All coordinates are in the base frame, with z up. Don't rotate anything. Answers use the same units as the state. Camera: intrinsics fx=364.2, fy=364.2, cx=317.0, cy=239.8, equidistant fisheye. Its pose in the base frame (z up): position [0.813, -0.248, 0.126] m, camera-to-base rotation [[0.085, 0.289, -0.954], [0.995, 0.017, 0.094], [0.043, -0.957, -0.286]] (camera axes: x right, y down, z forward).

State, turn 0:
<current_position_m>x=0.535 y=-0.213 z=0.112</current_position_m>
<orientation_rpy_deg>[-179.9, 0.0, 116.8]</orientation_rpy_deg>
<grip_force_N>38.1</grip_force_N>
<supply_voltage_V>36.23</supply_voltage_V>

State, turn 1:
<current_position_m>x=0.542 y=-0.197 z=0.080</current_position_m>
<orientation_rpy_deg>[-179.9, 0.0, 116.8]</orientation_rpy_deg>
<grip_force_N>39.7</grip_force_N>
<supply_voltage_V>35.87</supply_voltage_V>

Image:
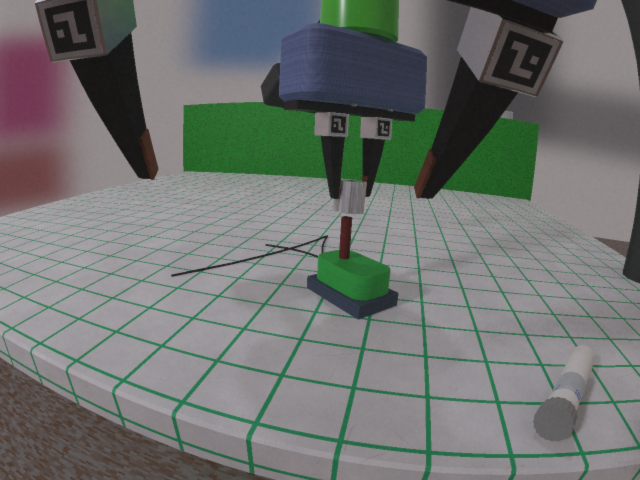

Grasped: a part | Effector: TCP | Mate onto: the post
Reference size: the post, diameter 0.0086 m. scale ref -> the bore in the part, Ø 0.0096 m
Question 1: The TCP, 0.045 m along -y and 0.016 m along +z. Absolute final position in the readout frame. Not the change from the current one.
x=0.542 y=-0.242 z=0.096
